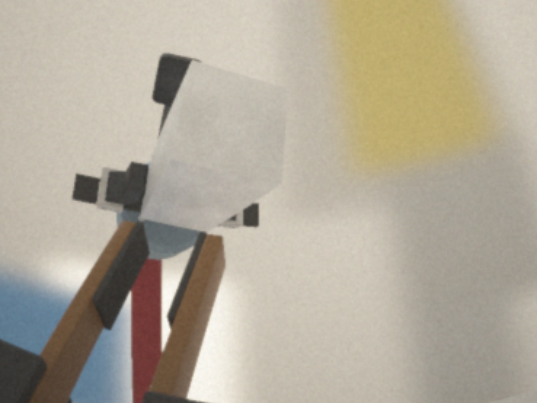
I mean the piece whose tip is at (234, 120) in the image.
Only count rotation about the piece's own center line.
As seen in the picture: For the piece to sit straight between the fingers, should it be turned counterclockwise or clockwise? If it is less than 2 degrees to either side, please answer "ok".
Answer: Counterclockwise
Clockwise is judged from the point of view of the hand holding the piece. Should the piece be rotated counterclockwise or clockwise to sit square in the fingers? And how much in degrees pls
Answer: 4 degrees clockwise
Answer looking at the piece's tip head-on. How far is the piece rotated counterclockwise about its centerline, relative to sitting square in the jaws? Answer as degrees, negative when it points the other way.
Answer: -4
